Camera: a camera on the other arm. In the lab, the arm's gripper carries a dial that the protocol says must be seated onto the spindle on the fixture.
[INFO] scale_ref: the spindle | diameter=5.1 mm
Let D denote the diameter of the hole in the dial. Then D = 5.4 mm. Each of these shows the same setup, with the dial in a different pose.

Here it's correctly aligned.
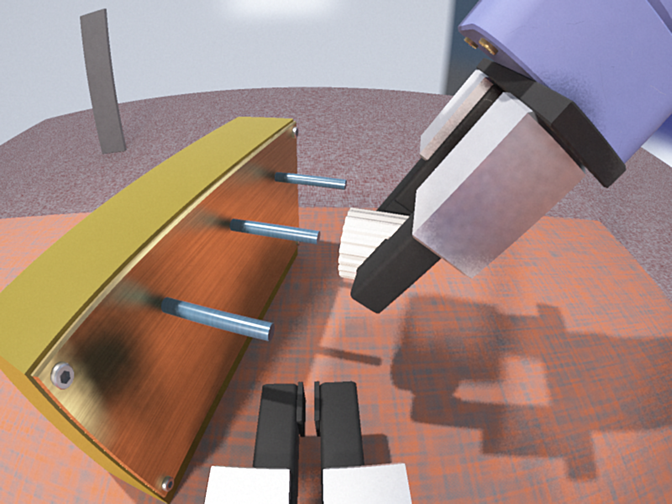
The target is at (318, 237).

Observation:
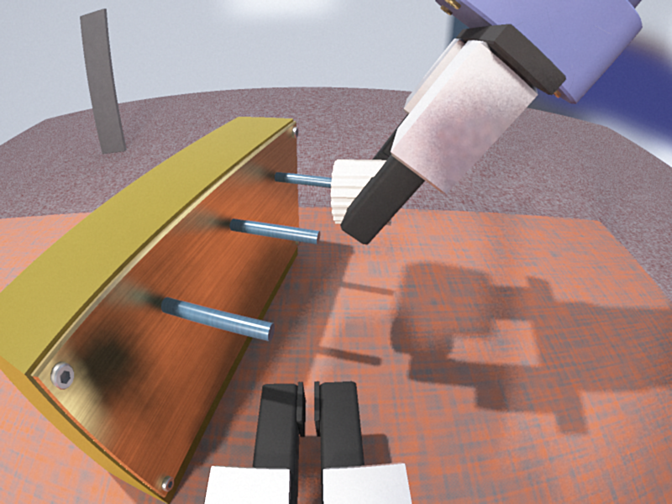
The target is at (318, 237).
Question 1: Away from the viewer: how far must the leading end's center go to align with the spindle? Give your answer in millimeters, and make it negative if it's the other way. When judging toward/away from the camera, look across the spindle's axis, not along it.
-11

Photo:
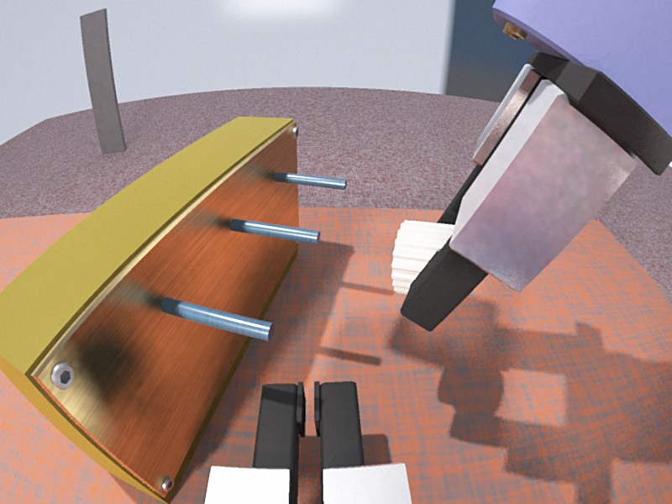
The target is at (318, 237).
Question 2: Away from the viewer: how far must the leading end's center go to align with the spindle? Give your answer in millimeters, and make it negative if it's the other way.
3

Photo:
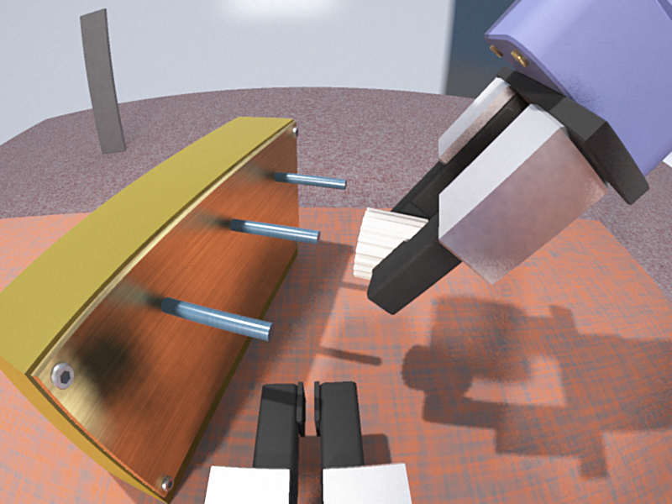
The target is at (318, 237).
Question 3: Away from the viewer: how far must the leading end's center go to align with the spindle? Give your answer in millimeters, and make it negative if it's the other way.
-1

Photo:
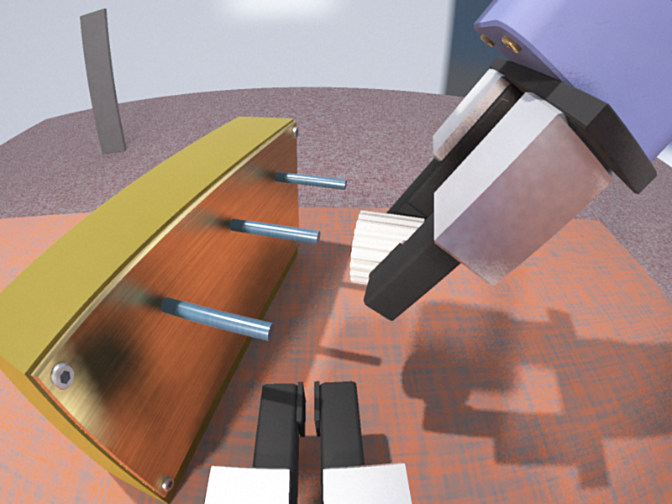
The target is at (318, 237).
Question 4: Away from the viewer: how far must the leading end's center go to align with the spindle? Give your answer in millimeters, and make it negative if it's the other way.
4

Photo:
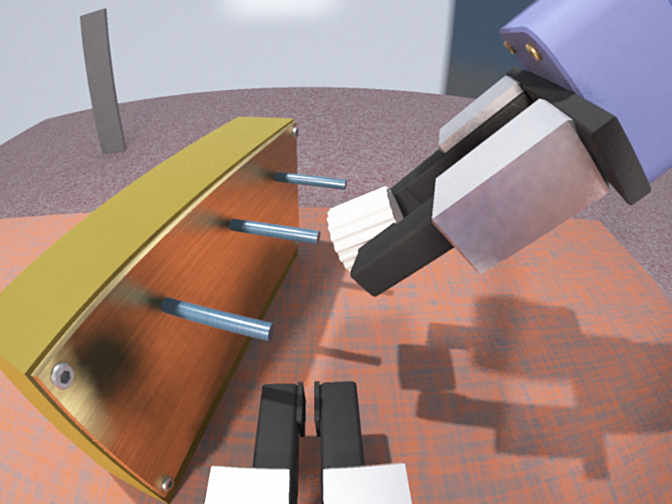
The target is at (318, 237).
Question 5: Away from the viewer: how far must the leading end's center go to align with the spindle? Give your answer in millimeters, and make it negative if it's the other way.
0

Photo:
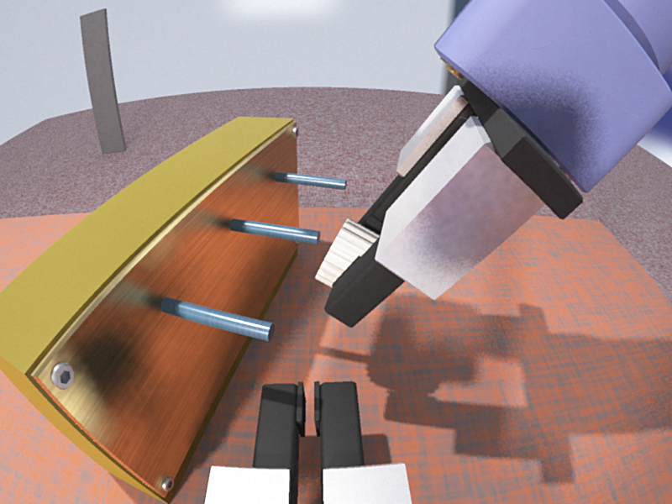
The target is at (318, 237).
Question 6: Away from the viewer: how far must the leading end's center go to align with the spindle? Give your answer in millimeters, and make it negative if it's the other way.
-2

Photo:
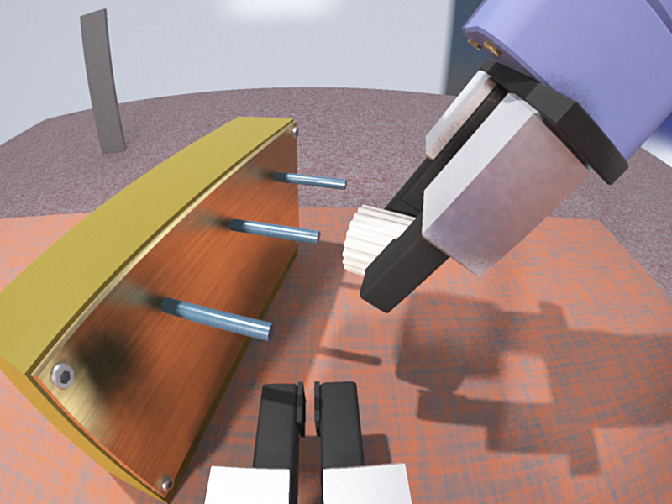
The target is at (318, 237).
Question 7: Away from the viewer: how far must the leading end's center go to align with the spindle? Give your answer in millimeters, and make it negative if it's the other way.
-4
